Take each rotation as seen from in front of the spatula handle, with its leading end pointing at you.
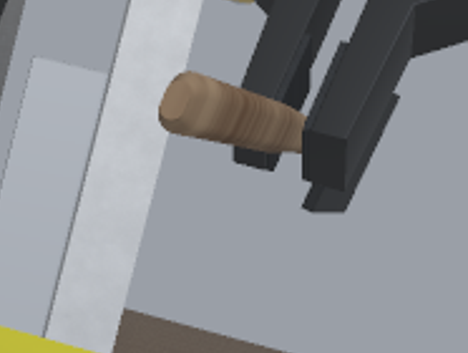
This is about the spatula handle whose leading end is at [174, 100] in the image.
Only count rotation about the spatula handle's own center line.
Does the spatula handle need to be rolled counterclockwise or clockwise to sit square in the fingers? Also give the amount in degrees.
9° counterclockwise
